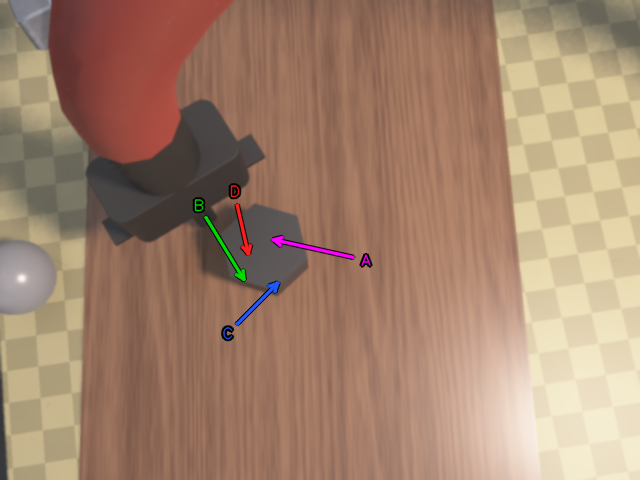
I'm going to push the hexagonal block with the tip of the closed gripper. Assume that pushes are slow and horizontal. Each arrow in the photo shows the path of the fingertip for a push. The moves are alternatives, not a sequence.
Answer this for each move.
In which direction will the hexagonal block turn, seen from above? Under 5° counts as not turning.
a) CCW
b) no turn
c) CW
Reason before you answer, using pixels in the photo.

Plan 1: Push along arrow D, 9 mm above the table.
Center of mass: (266, 251)
Path: (237, 205) to (248, 253)
Looking along the push, its line passes 15 mm right of the center of mass.
Pushing on the right turns it counterclockwise.
Answer: a

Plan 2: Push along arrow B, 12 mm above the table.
Center of mass: (266, 251)
Path: (205, 217) to (243, 279)
Looking along the push, its line passes 26 mm right of the center of mass.
Pushing on the right turns it counterclockwise.
Answer: a
